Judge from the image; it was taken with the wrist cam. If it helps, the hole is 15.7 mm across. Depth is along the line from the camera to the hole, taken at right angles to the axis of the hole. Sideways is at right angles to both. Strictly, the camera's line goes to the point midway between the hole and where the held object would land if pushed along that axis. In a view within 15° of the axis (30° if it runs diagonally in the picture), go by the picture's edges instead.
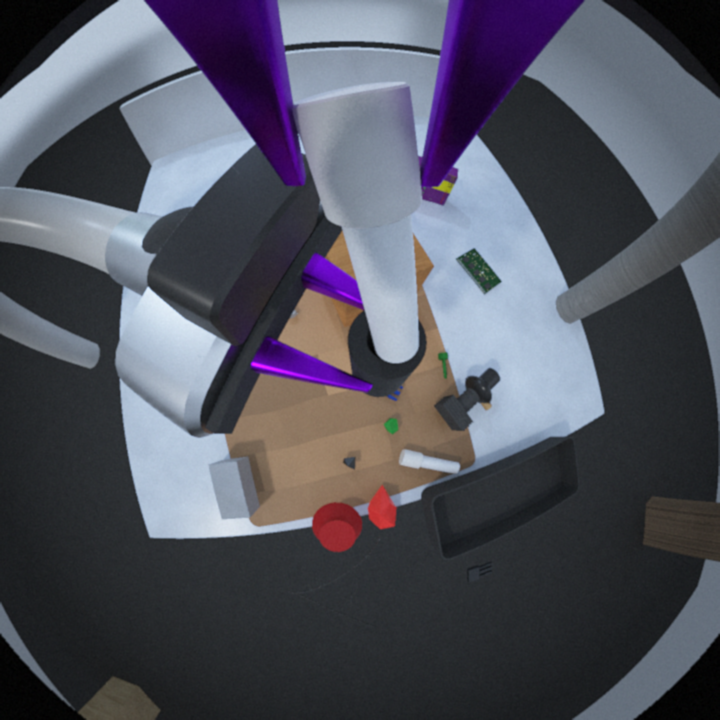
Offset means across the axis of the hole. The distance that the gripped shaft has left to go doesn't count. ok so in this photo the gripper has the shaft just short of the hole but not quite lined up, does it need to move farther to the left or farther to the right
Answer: farther to the left
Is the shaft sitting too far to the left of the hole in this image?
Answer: No
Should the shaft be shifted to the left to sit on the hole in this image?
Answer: Yes
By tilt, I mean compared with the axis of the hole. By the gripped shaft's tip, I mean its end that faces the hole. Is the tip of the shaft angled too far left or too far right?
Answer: Too far right
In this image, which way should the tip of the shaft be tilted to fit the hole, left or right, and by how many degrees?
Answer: Left, 16 degrees
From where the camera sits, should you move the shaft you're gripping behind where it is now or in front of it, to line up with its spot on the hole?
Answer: Behind
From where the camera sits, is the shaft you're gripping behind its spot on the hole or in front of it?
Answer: In front
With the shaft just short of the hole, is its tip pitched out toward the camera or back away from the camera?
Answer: Out toward the camera
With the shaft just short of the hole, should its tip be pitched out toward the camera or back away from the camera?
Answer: Back away from the camera
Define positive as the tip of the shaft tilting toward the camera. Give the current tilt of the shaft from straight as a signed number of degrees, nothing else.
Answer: 11
